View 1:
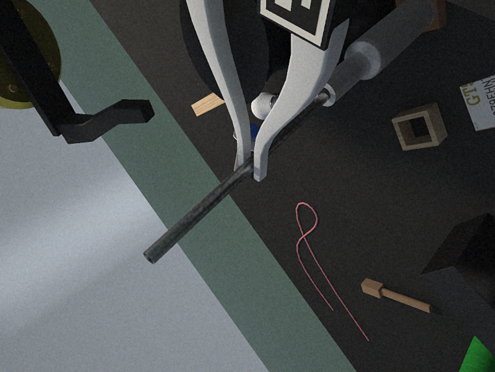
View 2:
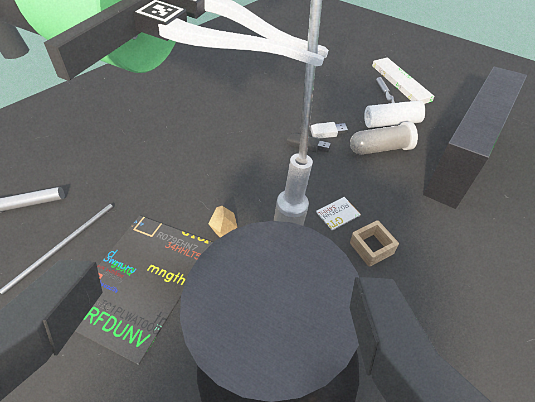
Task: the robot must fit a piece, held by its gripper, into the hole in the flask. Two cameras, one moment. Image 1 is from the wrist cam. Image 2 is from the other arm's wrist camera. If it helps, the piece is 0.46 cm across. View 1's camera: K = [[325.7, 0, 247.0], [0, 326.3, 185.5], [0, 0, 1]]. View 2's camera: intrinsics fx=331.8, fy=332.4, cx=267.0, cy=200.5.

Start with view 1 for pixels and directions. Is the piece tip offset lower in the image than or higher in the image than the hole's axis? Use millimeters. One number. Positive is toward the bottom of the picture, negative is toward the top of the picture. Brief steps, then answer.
Tip at [323, 97], hole at [323, 94]
Gap along the axis ≈ 1.8 mm
Pushed straight in, it lands at [325, 95]
Its miss has a component of 2.3 px toward the bottom of the picture
Scale that way ≈ 2.12 px/mm
Offset = 2.3 / 2.12 = 1.1 mm
=> 1.1

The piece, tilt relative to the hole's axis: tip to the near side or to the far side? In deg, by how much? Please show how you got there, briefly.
Tip at [323, 97]
50 mm back along its center line: [262, 153]
If it were straight, that would be at [253, 158]
The difference has a component of 8.6 px to the near side
At about 1.3 px/mm, that's 8.6 / 1.3 = 6.6 mm
Its rear end leans asin(6.6 / 50) = 8° that way, so its tip points to the far side
=> 8° to the far side

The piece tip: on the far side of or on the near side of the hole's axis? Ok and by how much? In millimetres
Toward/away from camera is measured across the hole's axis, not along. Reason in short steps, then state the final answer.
View 1: tip at [323, 97], hole at [323, 94]
View 2: tip at [302, 157], hole at [301, 160]
Let g be the gap along the axis, d the offset away from view 1's camera, and s the offset downward in view 1
s ≈ 1.1 mm
In view 1 it looks 0.8 mm out along the axis: 0.7 g + 0.71 d = 0.8
In view 2 it looks 2.1 mm out along the axis: 0.76 g - 0.38 d + 0.53 s = 2.1
Solving: g = 1.7 mm, d = -0.6 mm
=> 0.6 mm to the near side
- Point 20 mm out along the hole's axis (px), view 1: [298, 116]
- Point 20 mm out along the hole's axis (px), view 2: [307, 132]
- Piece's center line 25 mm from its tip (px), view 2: [306, 117]
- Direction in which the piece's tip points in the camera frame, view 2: [0.00, 0.74, 0.68]
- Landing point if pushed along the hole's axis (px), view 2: [302, 159]

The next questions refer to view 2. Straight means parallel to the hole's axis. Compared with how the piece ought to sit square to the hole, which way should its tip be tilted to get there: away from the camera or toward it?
Away from the camera
